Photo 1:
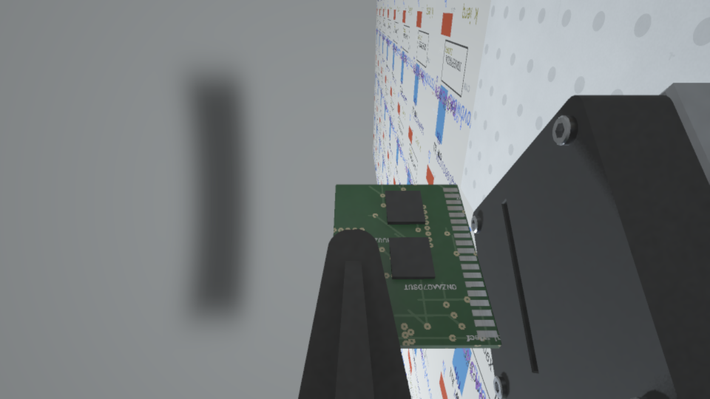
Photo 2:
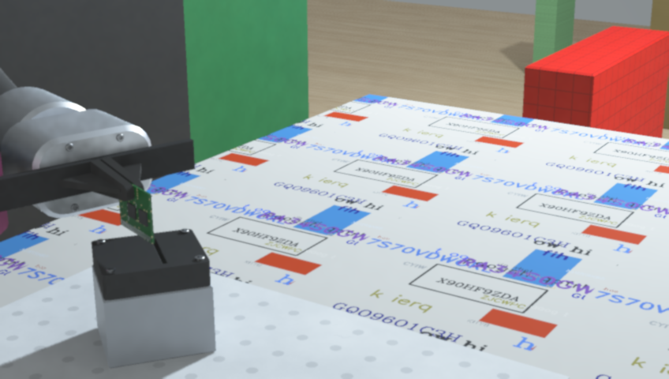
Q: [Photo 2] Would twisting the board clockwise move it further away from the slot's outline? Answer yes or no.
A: No
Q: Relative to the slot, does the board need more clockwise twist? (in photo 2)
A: Yes.
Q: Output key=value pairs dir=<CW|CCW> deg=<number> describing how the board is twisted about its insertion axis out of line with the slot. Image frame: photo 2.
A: dir=CCW deg=19
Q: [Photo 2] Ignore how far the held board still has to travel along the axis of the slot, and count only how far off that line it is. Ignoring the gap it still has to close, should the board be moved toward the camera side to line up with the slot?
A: No
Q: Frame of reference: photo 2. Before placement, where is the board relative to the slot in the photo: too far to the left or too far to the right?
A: It's too far to the left.
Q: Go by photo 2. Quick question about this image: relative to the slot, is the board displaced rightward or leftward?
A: It's displaced leftward.
